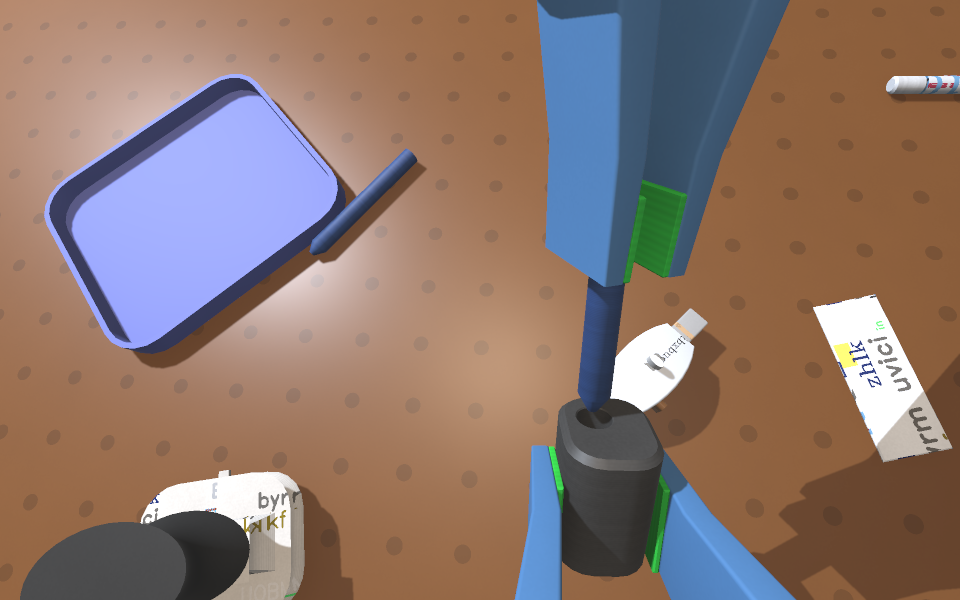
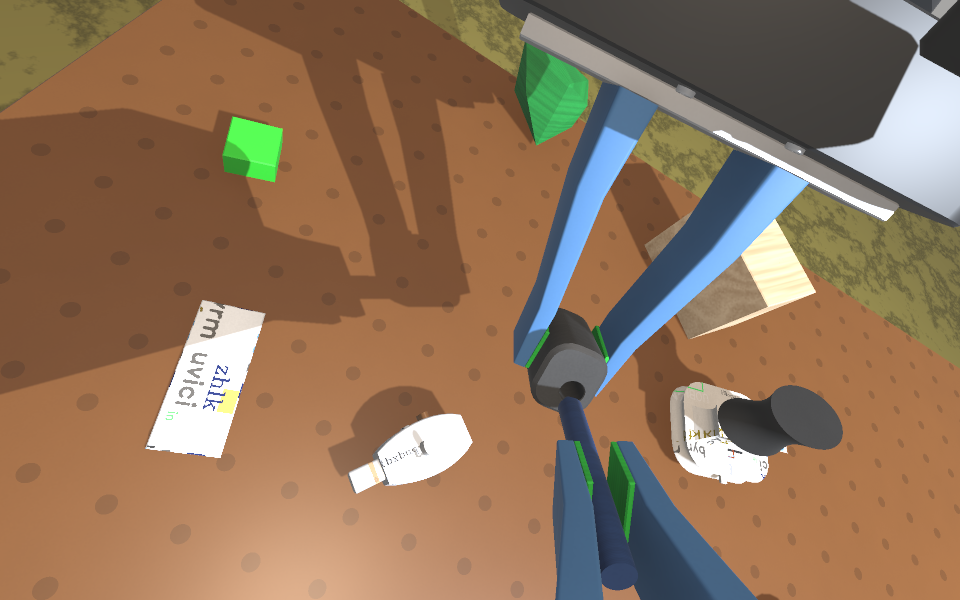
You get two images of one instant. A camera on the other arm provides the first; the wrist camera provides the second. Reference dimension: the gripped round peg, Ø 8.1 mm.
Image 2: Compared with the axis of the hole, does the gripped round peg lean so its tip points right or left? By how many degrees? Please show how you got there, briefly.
Tip at [567, 399]
50 mm back along its center line: [600, 511]
If it were straight, that would be at [599, 510]
The difference has a component of 0.4 px right
At about 4.05 px/mm, that's 0.4 / 4.05 = 0.1 mm
Its rear end leans asin(0.1 / 50) = 0° that way
=> 0°
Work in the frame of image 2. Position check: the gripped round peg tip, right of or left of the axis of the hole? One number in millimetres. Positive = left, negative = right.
2.1
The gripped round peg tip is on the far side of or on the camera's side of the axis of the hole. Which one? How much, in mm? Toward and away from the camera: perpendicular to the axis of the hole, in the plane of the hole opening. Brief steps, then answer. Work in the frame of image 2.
Image 2: tip at [567, 399], hole at [571, 392]
Image 1: tip at [592, 409], hole at [594, 417]
Let g be the gap along the axis, d the offset away from image 2's camera, and s the offset to the right in image 2
s ≈ -2.1 mm
In image 2 it looks 2.0 mm out along the axis: 0.55 g + 0.84 d + 0.01 s = 2.0
In image 1 it looks 1.8 mm out along the axis: 0.82 g + 0.31 d - 0.48 s = 1.8
Solving: g = 0.1 mm, d = 2.4 mm
=> 2.4 mm to the far side
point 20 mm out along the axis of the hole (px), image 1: [603, 344]
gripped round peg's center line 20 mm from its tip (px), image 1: [600, 337]
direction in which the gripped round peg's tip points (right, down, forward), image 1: [0.00, 0.93, 0.37]
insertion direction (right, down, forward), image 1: [-0.01, 0.93, 0.38]
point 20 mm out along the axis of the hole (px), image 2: [582, 427]
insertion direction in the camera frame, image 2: [0.01, -0.36, 0.93]
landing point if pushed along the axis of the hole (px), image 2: [567, 399]
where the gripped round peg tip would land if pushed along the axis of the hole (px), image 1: [592, 409]
